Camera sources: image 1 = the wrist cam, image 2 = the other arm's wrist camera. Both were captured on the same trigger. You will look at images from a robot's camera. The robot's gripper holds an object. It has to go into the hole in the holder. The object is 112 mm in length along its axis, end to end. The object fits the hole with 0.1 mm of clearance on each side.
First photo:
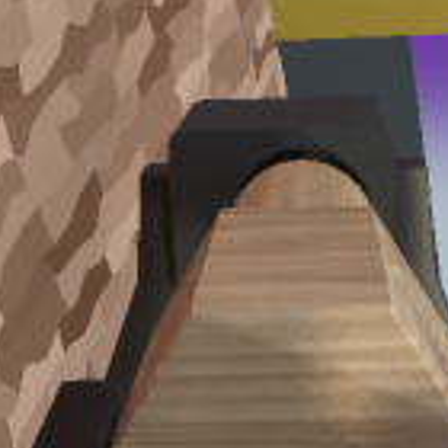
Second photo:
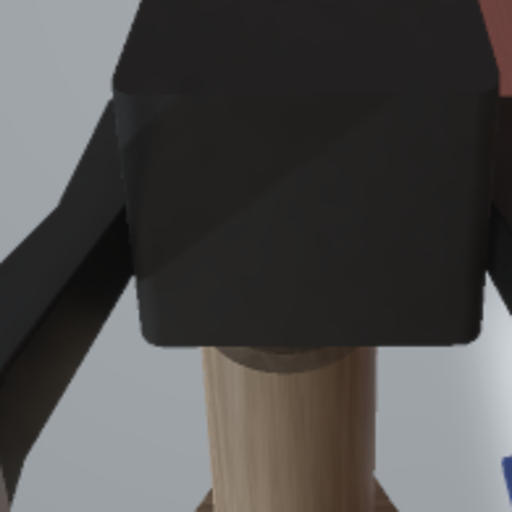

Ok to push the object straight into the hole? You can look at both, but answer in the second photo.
Yes. It's lined up and straight, so push it straight in.
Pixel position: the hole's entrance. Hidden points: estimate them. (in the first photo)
x=302, y=215
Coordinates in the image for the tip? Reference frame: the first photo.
x=302, y=228
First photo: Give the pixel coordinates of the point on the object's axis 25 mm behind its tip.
x=301, y=262
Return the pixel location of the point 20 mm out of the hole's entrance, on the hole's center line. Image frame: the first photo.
x=301, y=239
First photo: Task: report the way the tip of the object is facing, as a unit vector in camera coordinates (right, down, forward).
[0.02, -0.23, 0.97]
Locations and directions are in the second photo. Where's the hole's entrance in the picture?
x=287, y=241
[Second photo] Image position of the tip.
x=288, y=291
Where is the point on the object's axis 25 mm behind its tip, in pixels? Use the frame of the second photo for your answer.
x=291, y=397
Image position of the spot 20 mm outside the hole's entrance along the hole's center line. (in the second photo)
x=290, y=330
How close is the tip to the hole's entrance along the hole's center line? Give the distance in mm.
10.9 mm
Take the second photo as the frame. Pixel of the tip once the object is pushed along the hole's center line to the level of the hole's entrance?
x=286, y=241
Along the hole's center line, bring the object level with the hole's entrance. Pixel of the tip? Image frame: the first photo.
x=302, y=216
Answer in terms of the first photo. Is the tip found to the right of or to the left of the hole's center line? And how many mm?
0.1 mm right
